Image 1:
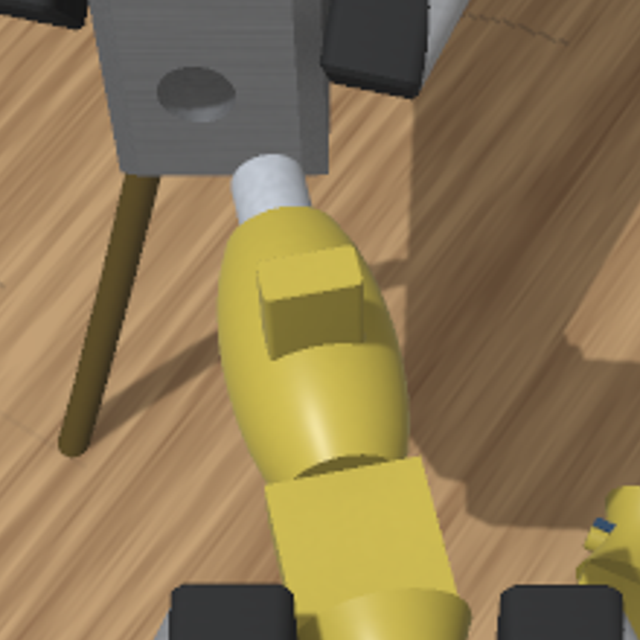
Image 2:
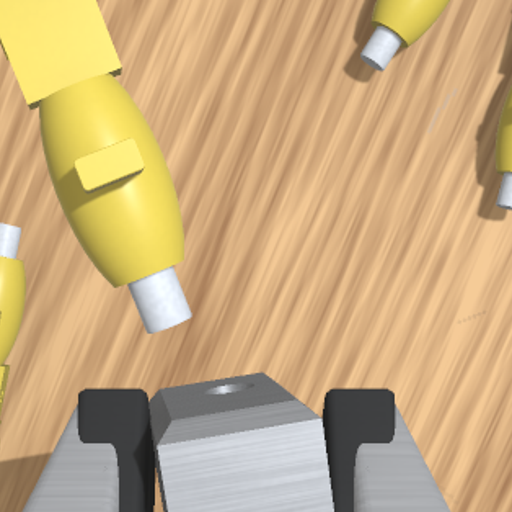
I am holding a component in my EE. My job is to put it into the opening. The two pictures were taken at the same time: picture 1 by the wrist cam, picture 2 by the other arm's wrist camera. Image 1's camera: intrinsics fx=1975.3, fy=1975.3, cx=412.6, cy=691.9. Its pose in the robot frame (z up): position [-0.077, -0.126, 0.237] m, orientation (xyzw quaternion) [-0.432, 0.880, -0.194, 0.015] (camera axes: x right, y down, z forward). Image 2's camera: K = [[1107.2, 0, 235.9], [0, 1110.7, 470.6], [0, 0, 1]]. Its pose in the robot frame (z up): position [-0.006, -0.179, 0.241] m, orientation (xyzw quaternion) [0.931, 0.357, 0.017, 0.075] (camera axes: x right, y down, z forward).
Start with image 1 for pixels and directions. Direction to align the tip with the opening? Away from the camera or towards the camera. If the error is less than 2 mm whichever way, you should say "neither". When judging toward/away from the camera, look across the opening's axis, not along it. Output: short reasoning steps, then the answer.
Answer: Image 1: tip at [266, 178], opening at [196, 94]
Image 2: tip at [170, 325], opening at [228, 388]
Let g be the gap along the axis, d the offset away from image 1's camera, and s the offset to the right in image 1
s ≈ 5.6 mm
In image 1 it looks 5.5 mm out along the axis: 0.75 g + 0.67 d - 0.02 s = 5.5
In image 2 it looks 8.2 mm out along the axis: 0.99 g + 0.14 d = 8.2
Solving: g = 8.4 mm, d = -1.1 mm
=> neither
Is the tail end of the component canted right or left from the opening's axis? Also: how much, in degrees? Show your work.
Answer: Tip at [266, 178]
30 mm back along its center line: [350, 517]
If it were straight, that would be at [252, 525]
The difference has a component of 97.2 px right
At about 14.54 px/mm, that's 97.2 / 14.54 = 6.7 mm
Its tail end leans asin(6.7 / 30) = 13° that way, so its tip points left
=> Right, 13°
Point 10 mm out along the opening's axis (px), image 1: [190, 198]
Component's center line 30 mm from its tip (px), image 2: [67, 68]
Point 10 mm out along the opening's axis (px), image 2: [216, 303]
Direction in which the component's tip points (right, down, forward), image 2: [0.36, 0.90, 0.22]
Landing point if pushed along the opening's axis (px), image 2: [181, 397]
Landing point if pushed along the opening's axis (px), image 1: [270, 91]
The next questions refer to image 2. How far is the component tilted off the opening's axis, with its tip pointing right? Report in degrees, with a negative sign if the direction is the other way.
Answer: 13
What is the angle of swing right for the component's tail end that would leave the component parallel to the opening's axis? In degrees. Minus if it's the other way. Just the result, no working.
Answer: 13
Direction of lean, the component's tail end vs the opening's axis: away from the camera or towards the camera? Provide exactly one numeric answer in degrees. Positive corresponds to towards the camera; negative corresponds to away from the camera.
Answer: 1
